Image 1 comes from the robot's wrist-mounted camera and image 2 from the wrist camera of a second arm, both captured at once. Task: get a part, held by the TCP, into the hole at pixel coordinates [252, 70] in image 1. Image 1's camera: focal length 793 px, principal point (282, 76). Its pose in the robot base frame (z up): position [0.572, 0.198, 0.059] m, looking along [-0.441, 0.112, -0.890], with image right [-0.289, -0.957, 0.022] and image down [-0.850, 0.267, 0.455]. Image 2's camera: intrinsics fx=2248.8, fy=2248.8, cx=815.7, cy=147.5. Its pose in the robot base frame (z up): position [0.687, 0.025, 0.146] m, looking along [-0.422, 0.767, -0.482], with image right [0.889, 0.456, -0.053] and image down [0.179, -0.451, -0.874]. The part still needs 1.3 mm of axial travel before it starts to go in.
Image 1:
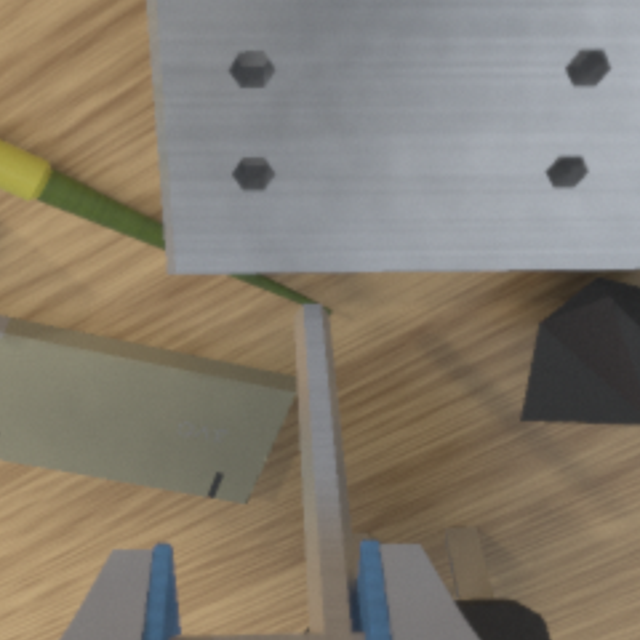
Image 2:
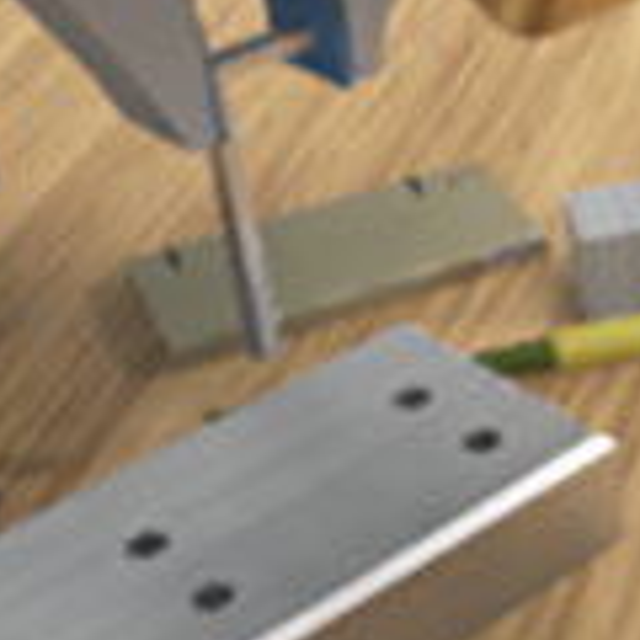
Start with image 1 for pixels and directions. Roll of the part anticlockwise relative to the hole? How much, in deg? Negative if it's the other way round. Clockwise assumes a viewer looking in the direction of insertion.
0

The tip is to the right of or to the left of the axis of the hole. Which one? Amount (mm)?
Right, 6.4 mm

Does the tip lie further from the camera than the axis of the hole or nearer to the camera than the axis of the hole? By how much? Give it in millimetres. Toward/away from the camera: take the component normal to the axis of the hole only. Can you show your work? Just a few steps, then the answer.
Image 1: tip at (311, 314), hole at (252, 70)
Image 2: tip at (265, 354), hole at (481, 440)
Let g be the gap along the axis, d the offset away from image 1's camera, and s the offset to the right in image 1
s ≈ 6.4 mm
In image 1 it looks 33.9 mm out along the axis: 0.45 g + 0.89 d - 0.07 s = 33.9
In image 2 it looks 16.7 mm out along the axis: 0.82 g + 0.47 d - 0.34 s = 16.7
Solving: g = 1.3 mm, d = 38.0 mm
So: Further, 38.0 mm
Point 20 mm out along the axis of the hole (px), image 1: (249, 162)
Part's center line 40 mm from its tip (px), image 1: (334, 619)
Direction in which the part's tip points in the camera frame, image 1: [-0.02, -0.45, 0.89]
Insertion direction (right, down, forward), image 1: [-0.02, -0.45, 0.89]
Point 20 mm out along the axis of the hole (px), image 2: (461, 311)
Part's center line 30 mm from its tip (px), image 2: (226, 164)
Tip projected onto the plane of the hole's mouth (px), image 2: (267, 362)
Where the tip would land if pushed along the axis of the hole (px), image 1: (311, 307)
